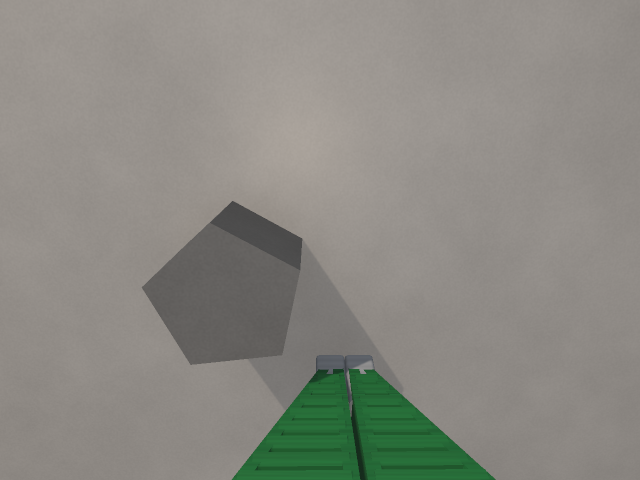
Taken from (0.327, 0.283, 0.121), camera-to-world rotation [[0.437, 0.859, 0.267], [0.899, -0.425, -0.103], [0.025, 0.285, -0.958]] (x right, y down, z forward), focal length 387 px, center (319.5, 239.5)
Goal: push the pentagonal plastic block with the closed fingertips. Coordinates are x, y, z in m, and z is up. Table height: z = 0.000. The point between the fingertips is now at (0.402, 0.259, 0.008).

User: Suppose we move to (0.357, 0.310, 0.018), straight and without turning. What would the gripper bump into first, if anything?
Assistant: Nothing
